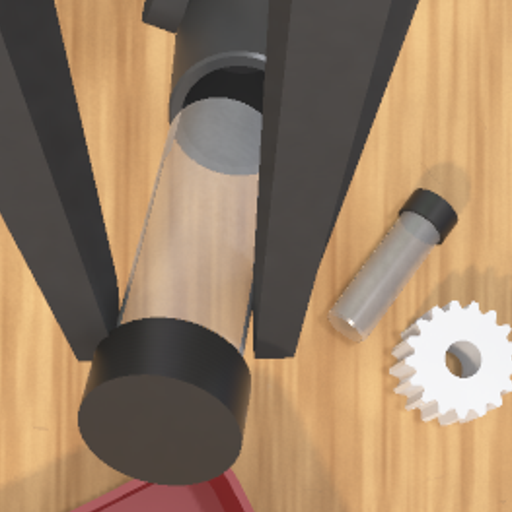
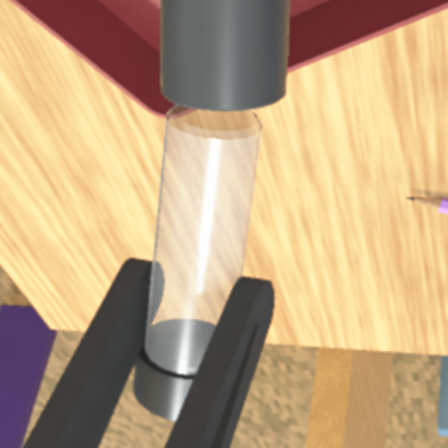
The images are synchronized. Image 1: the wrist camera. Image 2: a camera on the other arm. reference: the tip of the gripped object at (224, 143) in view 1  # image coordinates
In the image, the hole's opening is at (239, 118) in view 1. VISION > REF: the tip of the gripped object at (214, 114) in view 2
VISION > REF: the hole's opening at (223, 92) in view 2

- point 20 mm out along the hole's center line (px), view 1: (234, 221)
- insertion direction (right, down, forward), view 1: [0.03, -0.81, 0.59]
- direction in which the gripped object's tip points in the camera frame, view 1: [0.13, -0.80, 0.58]
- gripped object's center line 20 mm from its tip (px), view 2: (201, 235)
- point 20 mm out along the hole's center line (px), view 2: (222, 220)
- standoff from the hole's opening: 3.8 mm
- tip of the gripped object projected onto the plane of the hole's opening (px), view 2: (215, 89)
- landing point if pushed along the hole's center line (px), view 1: (225, 124)
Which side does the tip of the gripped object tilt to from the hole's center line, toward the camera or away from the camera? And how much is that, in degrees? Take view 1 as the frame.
0°
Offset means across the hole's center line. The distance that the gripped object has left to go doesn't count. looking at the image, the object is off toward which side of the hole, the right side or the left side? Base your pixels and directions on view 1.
the left side
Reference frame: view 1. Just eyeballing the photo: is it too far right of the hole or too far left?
It's too far left.
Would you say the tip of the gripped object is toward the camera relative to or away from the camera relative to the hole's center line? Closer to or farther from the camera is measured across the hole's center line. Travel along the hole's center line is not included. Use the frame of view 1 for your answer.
away
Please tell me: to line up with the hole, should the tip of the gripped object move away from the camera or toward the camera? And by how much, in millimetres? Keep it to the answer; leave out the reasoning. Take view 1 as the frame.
toward, 1.0 mm
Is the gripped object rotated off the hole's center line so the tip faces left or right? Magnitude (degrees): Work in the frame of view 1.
right, 6°
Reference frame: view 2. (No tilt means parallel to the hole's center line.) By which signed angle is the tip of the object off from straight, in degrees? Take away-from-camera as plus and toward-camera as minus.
-3°
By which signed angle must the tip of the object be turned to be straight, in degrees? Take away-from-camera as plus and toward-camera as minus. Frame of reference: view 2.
+3°
